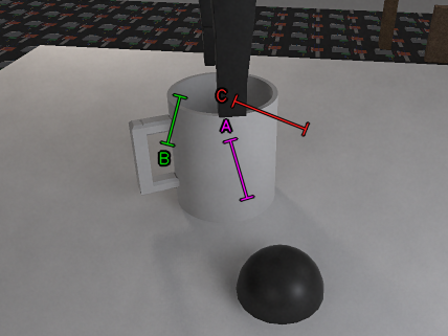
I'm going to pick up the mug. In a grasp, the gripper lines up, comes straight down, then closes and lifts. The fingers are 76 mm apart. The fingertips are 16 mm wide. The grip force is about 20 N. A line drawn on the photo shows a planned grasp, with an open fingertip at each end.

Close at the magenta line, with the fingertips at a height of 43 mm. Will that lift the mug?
Yes
